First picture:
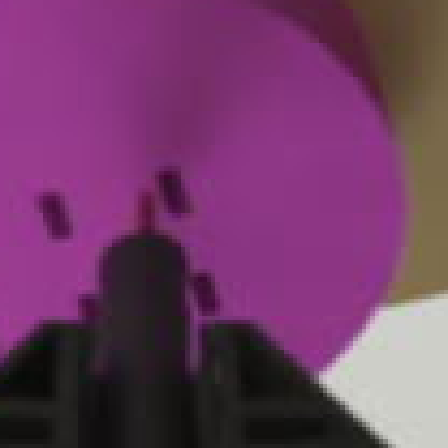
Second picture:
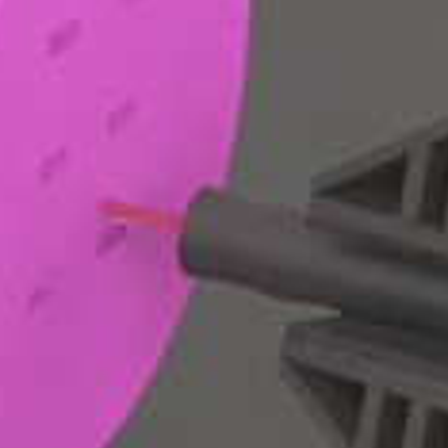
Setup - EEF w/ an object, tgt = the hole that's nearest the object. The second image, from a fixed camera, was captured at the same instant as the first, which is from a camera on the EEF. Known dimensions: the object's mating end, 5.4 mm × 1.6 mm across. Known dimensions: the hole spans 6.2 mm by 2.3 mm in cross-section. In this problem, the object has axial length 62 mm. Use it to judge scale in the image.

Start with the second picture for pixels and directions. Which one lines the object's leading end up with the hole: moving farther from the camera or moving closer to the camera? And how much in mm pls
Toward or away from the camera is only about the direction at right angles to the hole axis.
Farther, 2.8 mm
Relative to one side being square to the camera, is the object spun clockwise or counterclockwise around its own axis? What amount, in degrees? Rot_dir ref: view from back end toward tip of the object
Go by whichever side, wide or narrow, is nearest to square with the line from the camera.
Unclear from this view: somewhere between 14° clockwise and 17° counterclockwise. A closer look or another angle would help.
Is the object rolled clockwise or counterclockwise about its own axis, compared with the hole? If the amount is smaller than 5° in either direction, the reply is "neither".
Clockwise
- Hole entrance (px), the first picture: (173, 193)
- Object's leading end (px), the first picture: (141, 212)
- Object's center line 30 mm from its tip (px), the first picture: (146, 431)
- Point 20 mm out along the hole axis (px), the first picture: (180, 331)
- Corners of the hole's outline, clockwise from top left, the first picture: (154, 171), (177, 167), (192, 214), (169, 218)
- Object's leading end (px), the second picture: (109, 208)
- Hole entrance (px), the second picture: (112, 238)
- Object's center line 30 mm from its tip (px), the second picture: (419, 284)
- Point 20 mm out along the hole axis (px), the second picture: (314, 289)
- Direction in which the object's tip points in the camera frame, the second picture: [-0.87, -0.23, 0.43]
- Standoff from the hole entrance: 0.2 mm
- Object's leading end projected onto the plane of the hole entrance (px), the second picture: (108, 207)
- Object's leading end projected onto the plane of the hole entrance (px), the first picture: (141, 211)
